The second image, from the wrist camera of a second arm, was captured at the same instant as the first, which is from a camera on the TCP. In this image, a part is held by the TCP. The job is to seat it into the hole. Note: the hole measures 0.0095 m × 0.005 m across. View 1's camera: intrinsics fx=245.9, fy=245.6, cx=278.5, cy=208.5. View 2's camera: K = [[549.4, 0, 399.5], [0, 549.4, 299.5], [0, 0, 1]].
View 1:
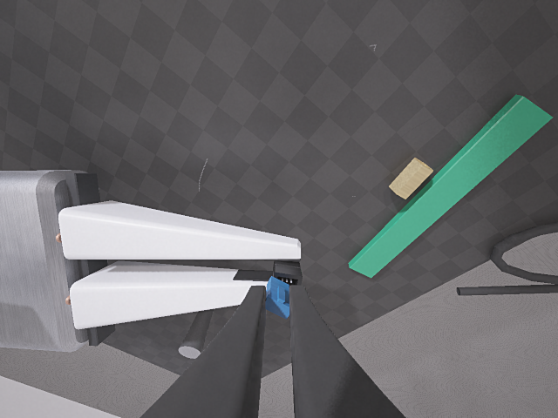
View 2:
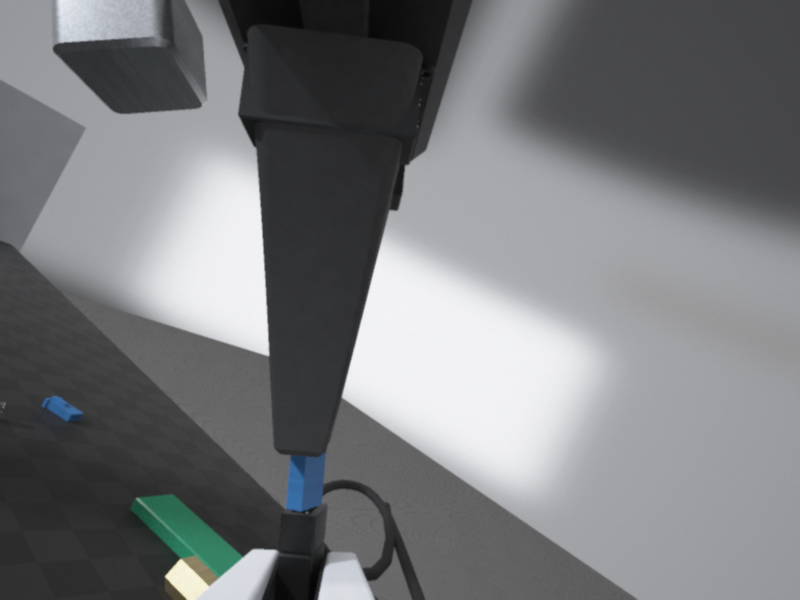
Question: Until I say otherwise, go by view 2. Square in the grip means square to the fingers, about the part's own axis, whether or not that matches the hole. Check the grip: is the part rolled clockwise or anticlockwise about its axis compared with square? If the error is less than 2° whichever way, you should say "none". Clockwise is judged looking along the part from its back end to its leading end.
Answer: Clockwise
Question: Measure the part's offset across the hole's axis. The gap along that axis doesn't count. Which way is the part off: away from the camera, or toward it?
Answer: toward
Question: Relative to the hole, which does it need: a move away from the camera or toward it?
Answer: away
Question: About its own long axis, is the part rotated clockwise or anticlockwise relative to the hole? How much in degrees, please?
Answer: Clockwise, 19°
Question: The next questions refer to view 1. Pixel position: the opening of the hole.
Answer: (286, 282)
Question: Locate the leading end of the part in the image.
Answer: (277, 284)
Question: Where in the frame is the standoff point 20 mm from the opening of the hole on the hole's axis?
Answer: (288, 307)
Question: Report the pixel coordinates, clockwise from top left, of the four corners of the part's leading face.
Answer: (271, 275), (288, 284), (284, 292), (266, 283)
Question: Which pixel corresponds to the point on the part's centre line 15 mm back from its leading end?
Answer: (277, 302)
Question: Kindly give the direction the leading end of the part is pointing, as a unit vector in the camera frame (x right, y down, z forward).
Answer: [0.00, -0.17, 0.98]
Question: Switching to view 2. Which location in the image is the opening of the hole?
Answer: (305, 508)
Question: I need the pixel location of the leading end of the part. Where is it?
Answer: (304, 507)
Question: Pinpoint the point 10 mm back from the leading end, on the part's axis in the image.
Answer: (307, 465)
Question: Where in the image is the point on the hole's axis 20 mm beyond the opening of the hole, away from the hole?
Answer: (312, 428)
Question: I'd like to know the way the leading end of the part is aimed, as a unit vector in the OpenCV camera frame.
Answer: [-0.07, 0.99, -0.13]
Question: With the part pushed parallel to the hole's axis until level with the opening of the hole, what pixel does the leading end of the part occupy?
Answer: (303, 512)
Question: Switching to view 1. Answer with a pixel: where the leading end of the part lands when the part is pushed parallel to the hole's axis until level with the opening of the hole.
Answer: (277, 282)
